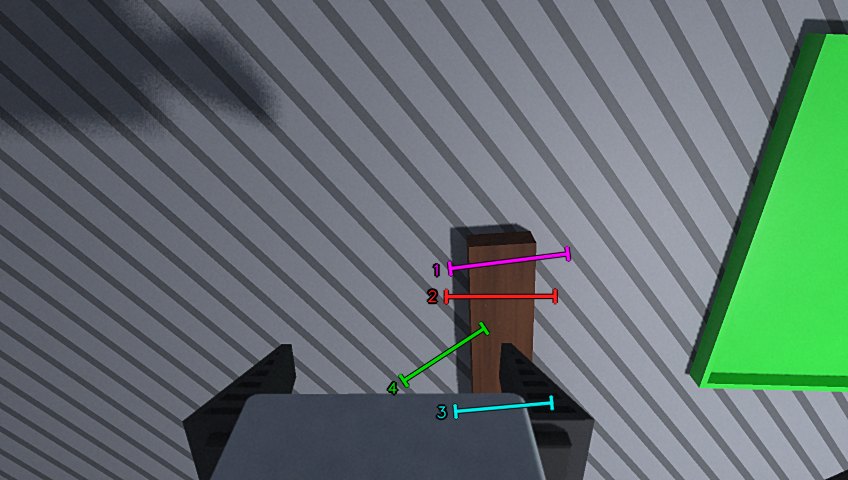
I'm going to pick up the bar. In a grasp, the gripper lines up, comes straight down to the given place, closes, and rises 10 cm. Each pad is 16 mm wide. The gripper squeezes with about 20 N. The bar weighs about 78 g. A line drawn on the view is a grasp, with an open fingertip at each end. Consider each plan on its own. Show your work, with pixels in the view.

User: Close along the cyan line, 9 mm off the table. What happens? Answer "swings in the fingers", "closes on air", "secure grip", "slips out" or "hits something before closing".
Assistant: Open fingertips: [455, 411] and [551, 402]
Way in: clear.
The fingers overlap it by 10 mm from their tips.
Width at the pads: 44 mm
Once gripped, the pads press on it head-on.
Weight: about 78 g
Center of mass: [500, 330], 73 mm horizontally from the middle of where it's gripped
The pads can hold that.
Answer: secure grip

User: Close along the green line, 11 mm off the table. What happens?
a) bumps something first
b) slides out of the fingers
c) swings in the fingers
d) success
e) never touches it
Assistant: Open fingertips: [403, 380] and [484, 328]
Way in: a finger hits the bar at [495, 339].
Answer: a

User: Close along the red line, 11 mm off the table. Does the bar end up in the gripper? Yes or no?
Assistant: Open fingertips: [446, 296] and [555, 296]
Way in: clear.
The fingers overlap it by 9 mm from their tips.
Width at the pads: 45 mm
Once gripped, the pads press on it head-on.
Weight: about 78 g
Center of mass: [500, 330], 30 mm horizontally from the middle of where it's gripped
The pads can hold that.
Answer: Yes
